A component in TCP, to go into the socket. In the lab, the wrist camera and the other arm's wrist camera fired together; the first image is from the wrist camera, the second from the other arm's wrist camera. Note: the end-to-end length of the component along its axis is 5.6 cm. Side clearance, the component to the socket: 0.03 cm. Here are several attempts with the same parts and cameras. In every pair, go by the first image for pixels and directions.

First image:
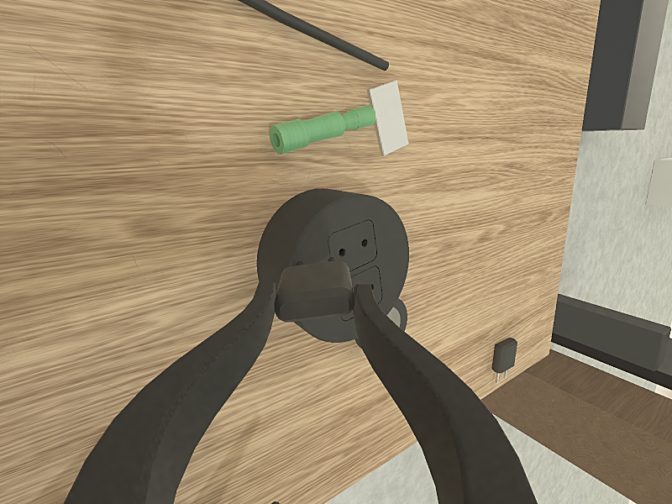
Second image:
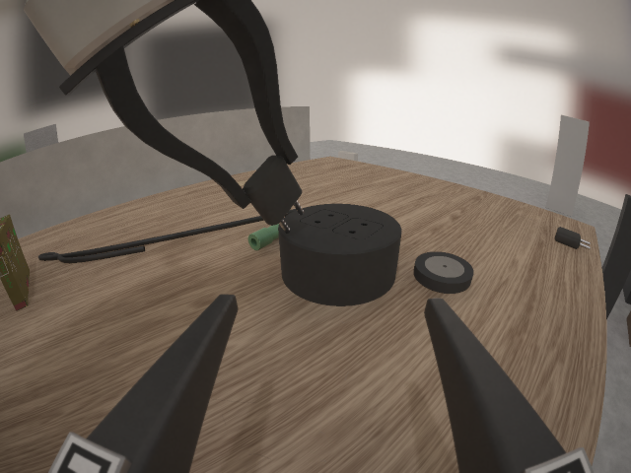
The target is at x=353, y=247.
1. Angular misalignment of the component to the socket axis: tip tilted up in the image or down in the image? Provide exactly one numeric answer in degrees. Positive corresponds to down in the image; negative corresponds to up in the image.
-18
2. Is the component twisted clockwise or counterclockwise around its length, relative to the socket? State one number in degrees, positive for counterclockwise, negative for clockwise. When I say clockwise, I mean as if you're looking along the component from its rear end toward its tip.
-2
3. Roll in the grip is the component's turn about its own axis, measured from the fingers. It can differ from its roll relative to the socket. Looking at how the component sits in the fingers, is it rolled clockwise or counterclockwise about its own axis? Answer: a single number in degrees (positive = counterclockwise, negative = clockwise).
10
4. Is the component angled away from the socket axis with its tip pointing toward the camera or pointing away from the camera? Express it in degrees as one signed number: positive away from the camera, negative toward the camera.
28
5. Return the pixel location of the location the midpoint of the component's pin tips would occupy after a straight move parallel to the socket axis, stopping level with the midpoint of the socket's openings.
x=310, y=259

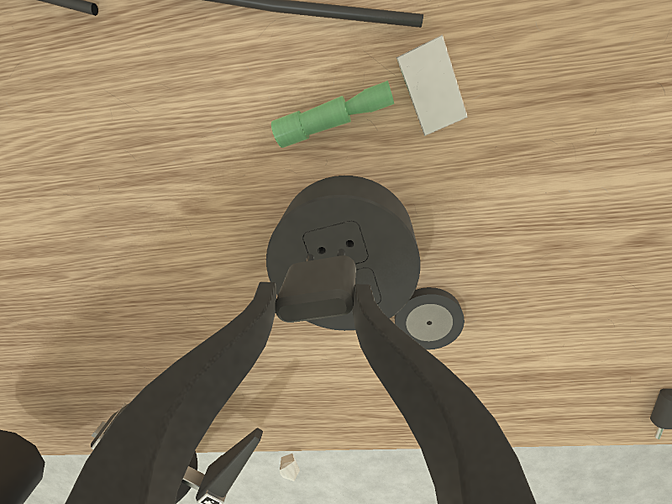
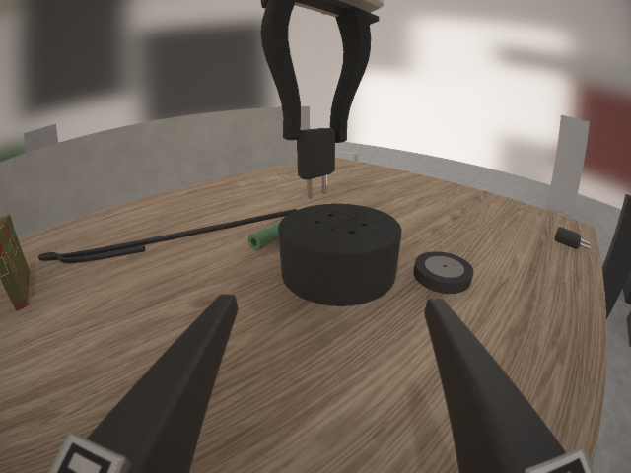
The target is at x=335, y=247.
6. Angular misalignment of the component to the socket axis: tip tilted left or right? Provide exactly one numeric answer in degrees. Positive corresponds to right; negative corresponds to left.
0
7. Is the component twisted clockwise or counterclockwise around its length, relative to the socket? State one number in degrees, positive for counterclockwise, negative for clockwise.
-4
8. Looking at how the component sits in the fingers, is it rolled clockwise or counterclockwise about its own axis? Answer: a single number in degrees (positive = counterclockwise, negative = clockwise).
16
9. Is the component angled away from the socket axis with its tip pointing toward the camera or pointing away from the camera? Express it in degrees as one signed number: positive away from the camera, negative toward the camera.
0
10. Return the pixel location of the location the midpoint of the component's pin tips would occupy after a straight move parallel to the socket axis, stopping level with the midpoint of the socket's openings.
x=329, y=240

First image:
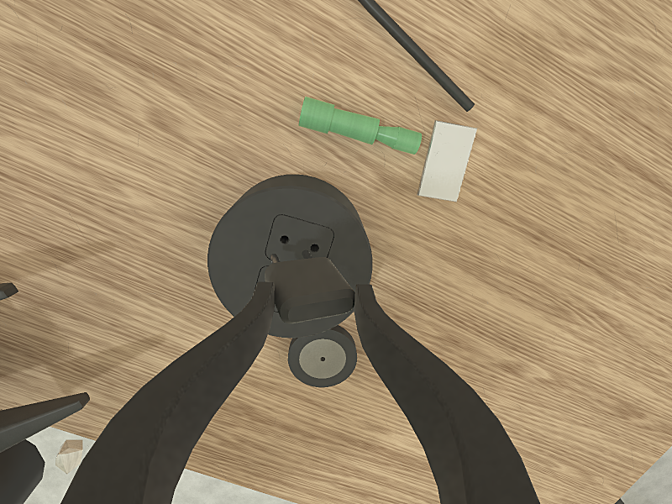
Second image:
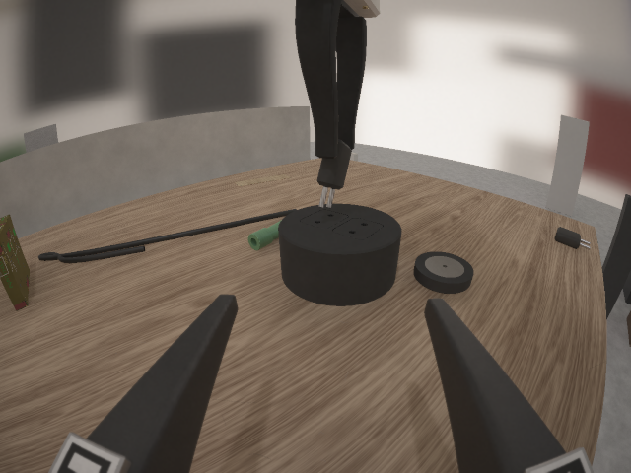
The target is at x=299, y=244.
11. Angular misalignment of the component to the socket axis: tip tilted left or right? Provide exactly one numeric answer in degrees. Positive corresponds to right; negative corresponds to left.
-20
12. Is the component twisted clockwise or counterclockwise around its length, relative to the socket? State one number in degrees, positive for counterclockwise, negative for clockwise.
15
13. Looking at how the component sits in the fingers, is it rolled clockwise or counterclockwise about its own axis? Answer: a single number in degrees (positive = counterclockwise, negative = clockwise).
-1
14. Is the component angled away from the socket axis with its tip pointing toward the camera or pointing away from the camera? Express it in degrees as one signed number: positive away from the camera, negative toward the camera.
-4
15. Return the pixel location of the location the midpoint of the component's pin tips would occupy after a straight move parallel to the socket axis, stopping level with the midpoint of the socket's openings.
x=290, y=247

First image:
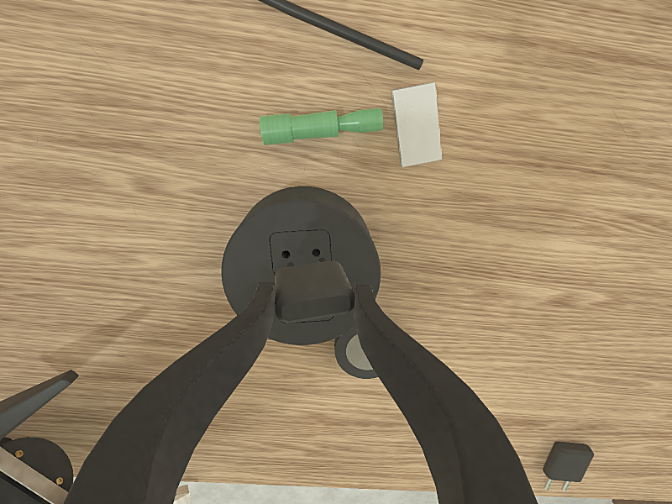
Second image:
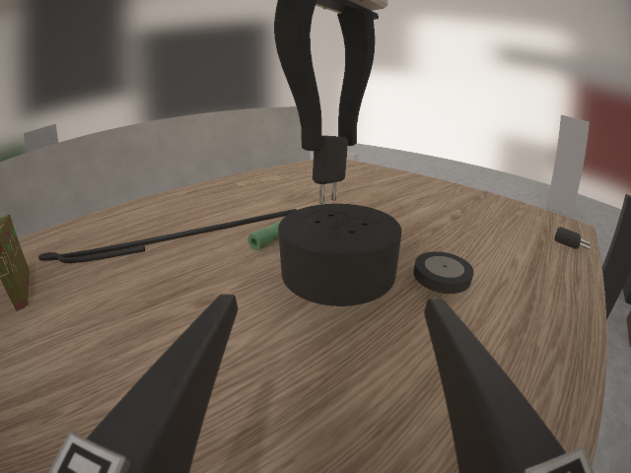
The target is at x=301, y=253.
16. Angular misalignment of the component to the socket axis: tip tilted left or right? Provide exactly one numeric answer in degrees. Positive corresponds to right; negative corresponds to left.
-7
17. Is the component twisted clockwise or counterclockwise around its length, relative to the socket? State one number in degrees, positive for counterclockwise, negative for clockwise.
3
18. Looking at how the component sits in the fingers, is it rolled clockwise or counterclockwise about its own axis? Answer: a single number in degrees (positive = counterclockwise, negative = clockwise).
8
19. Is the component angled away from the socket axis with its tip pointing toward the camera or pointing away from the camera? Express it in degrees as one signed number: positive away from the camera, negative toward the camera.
1
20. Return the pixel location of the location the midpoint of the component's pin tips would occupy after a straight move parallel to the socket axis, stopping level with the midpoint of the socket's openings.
x=307, y=254
